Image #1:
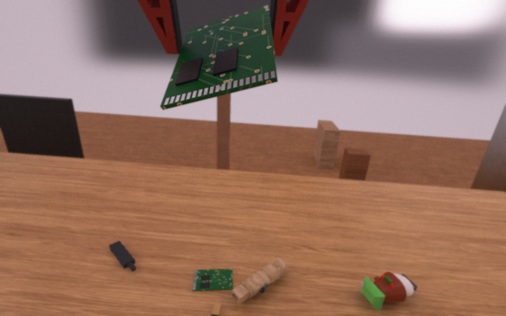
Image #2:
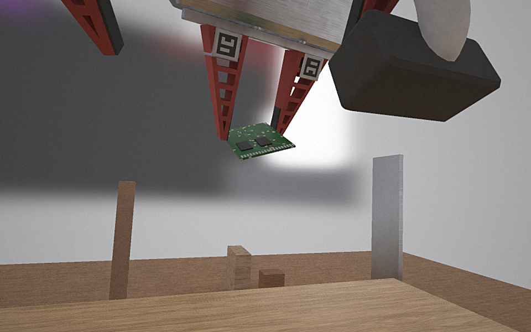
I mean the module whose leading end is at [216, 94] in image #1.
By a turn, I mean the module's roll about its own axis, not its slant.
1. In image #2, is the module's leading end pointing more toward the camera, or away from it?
toward

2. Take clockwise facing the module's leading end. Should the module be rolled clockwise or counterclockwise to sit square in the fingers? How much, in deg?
20° clockwise

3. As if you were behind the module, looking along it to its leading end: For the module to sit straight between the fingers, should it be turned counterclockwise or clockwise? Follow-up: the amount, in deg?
20° counterclockwise

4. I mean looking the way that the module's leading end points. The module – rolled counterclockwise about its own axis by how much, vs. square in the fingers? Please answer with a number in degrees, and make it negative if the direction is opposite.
-20

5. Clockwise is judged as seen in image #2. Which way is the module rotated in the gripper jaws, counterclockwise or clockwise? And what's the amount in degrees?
20° counterclockwise
